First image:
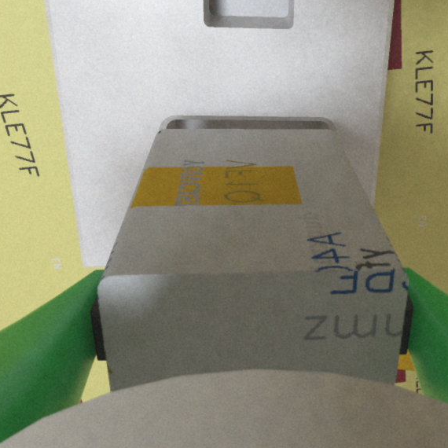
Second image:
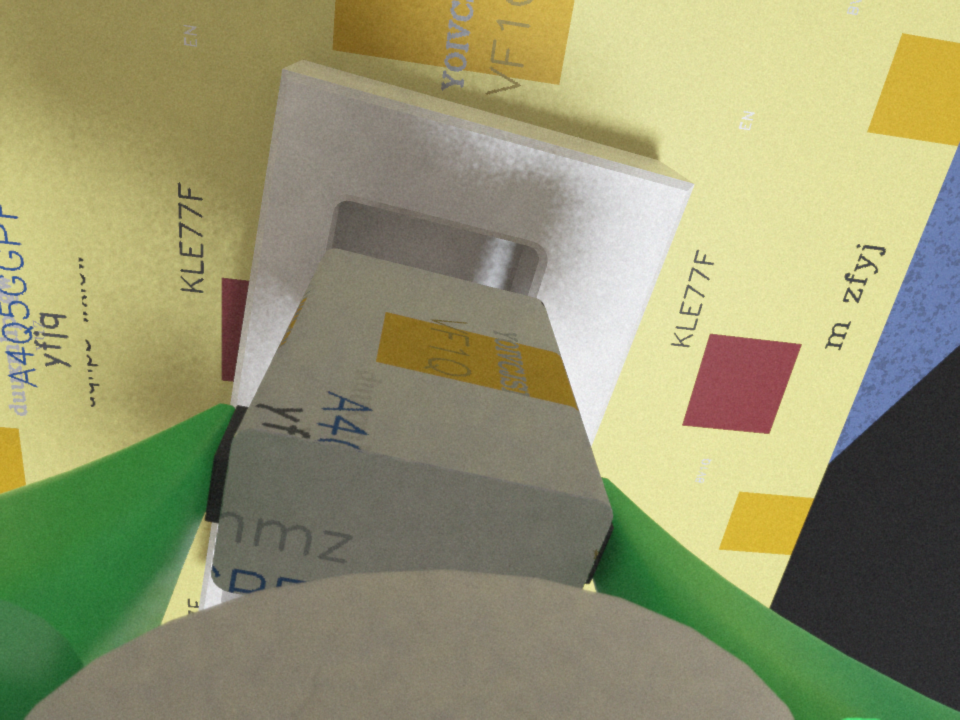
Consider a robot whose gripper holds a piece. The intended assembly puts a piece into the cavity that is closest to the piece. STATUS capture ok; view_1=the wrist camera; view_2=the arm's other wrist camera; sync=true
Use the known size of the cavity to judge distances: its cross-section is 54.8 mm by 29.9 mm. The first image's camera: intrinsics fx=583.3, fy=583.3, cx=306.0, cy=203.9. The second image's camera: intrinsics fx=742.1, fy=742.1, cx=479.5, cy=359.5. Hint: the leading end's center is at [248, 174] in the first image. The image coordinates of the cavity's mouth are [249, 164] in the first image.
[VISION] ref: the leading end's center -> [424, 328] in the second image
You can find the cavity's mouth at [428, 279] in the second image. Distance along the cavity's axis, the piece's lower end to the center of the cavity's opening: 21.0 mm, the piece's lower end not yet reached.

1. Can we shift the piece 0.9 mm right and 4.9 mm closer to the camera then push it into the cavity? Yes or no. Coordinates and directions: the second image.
Yes. It's already straight, so go ahead.
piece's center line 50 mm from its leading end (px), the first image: [252, 257]
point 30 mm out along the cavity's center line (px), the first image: [249, 201]
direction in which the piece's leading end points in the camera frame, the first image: [-0.11, -0.42, 0.90]
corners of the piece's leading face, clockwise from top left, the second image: [324, 245], [549, 300], [514, 403], [303, 355]
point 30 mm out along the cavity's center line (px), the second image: [428, 324]
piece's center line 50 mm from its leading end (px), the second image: [417, 438]
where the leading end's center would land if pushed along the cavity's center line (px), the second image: [424, 297]
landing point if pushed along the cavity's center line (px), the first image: [248, 150]
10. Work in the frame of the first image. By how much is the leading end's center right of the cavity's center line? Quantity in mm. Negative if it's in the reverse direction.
-0.4
